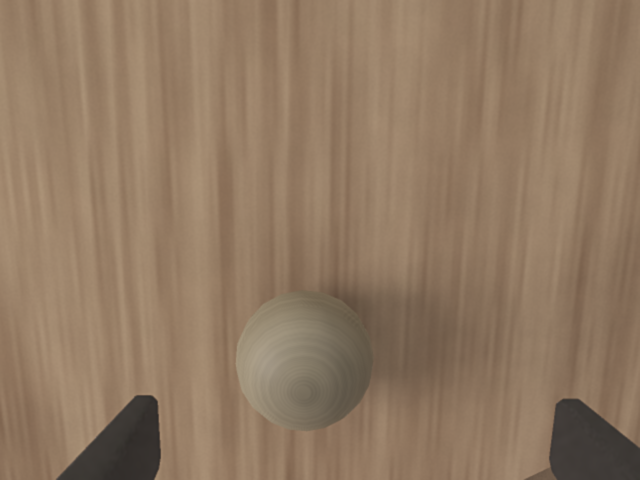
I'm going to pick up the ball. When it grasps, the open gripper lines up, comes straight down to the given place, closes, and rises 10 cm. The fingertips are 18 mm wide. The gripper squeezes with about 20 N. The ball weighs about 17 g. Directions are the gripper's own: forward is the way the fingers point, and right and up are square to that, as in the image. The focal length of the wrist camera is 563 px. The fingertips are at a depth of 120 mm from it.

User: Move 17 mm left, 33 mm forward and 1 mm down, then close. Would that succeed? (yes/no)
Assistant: yes

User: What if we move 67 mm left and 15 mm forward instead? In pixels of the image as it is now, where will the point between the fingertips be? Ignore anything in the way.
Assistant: [72, 392]

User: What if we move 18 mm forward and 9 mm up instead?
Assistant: [352, 353]

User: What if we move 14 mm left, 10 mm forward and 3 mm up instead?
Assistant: [292, 393]

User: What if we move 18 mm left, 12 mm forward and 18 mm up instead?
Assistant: [274, 327]

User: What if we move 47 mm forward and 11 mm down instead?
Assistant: [344, 373]

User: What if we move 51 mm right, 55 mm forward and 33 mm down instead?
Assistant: [497, 428]
